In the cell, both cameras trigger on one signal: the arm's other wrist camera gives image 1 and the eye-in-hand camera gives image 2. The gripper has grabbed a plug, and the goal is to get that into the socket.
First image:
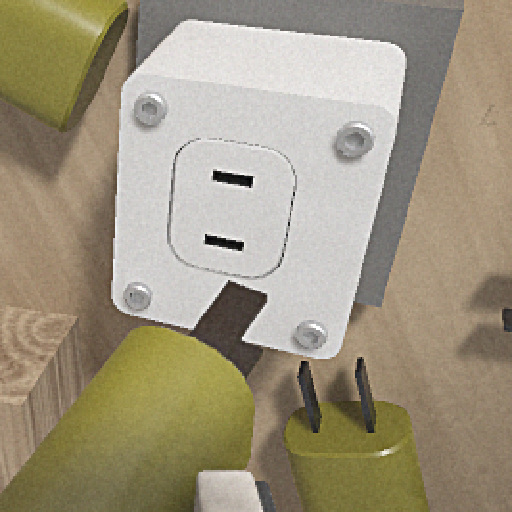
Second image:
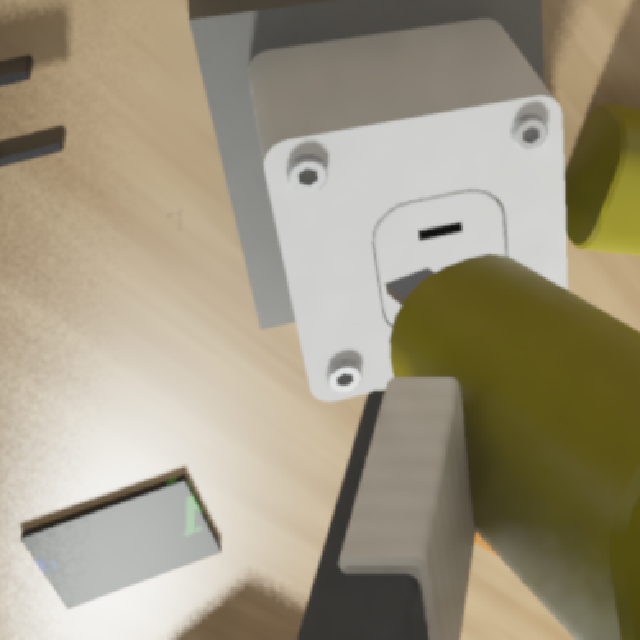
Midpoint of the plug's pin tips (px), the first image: [247, 317]
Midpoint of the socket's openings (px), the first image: [228, 211]
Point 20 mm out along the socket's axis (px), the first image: [200, 270]
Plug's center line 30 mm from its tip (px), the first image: [146, 461]
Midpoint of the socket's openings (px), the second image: [444, 264]
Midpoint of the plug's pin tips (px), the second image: [414, 321]
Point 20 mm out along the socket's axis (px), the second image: [476, 342]
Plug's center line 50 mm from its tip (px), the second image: [625, 491]
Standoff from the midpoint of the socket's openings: 20.1 mm
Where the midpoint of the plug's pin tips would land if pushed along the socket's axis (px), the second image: [388, 241]
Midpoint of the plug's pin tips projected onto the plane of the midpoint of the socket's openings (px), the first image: [269, 253]

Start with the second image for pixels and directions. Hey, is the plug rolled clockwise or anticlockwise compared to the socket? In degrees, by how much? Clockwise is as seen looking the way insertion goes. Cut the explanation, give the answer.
Anticlockwise, 1°

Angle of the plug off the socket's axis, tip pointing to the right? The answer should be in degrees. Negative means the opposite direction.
-16

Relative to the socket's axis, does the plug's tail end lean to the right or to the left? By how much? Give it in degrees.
Right, 16°

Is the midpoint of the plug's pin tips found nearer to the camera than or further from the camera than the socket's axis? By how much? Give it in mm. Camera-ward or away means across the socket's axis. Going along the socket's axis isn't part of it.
Nearer, 7.9 mm

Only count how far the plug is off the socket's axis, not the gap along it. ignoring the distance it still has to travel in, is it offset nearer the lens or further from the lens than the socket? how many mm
nearer the lens, 7.9 mm

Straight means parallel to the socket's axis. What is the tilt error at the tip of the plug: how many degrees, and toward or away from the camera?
11° away from the camera

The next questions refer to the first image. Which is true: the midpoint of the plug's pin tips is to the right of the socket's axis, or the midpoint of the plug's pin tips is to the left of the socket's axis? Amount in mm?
Right, 9.3 mm

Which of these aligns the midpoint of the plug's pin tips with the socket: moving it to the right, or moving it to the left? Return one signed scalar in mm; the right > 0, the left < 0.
-9.3

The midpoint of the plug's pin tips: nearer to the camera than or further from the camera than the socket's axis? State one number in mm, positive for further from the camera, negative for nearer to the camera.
4.8

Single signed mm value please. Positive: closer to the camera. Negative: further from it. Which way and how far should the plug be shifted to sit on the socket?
4.8
